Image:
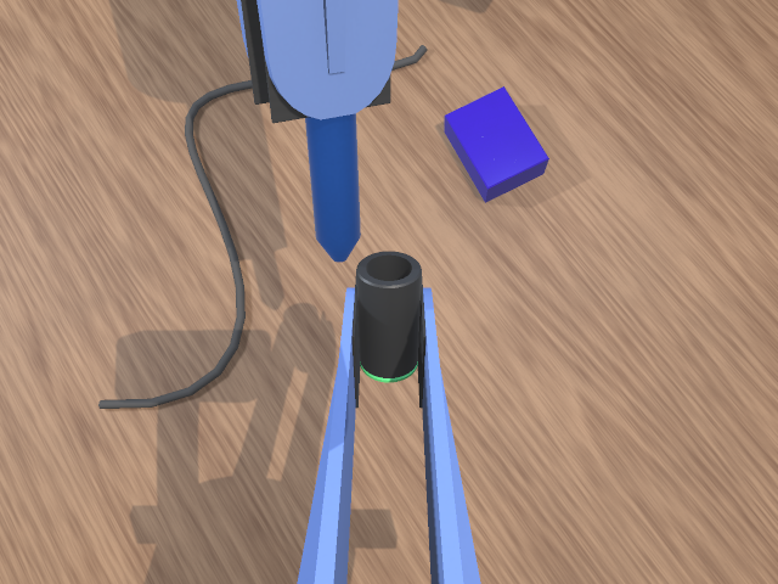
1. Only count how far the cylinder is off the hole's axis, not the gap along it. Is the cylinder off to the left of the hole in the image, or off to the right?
It's off to the left.
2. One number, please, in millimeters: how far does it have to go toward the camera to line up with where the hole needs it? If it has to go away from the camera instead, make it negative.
+3.5 mm
